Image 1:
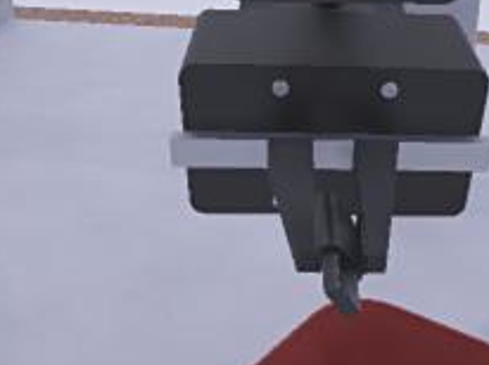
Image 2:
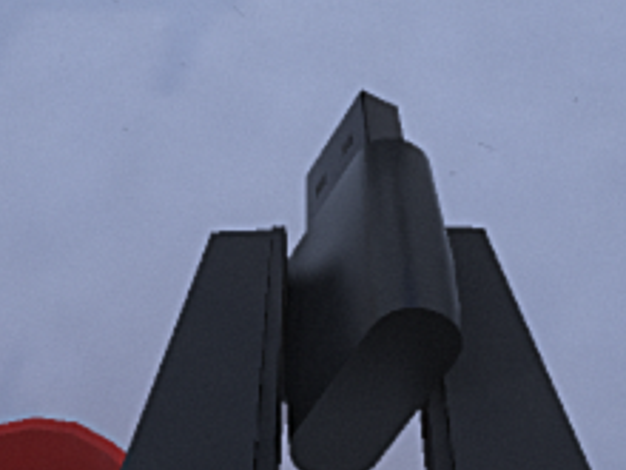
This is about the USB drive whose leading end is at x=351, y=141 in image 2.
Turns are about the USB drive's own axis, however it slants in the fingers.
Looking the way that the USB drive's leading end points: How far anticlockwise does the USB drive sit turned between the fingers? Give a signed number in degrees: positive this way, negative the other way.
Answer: -30

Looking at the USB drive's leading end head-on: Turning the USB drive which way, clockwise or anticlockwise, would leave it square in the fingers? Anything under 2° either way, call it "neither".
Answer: clockwise

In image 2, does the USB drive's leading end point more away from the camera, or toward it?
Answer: away
